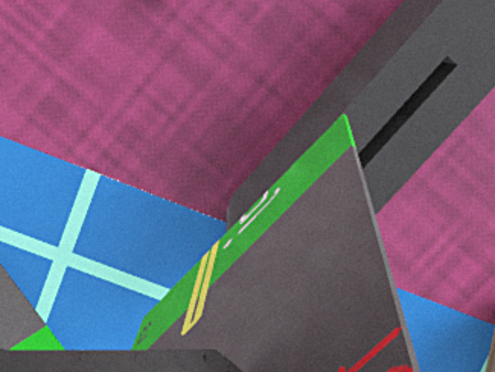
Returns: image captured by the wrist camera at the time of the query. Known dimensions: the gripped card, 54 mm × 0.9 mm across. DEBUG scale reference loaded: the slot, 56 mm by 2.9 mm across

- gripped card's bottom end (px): (240, 221)
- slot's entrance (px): (356, 165)
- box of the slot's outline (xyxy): [261, 55, 457, 269]
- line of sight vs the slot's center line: 14°
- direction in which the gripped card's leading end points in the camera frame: [0.08, -0.30, 0.95]
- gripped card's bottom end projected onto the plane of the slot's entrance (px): (238, 196)
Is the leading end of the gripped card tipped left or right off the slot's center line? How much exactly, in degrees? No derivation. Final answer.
right, 5°
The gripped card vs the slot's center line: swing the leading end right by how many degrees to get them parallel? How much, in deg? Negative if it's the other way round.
-5
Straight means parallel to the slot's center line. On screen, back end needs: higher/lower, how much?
Higher, 5°
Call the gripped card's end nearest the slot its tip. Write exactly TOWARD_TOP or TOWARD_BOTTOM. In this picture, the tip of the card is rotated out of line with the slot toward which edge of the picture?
TOWARD_TOP
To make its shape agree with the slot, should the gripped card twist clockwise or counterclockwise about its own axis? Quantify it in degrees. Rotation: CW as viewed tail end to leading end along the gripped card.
counterclockwise, 1°
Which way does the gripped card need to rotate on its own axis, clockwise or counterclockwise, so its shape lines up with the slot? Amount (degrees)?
counterclockwise, 1°
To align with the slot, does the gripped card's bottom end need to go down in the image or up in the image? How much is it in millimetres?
up, 6.5 mm
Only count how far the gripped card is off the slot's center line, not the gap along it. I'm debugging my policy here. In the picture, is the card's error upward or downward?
Downward
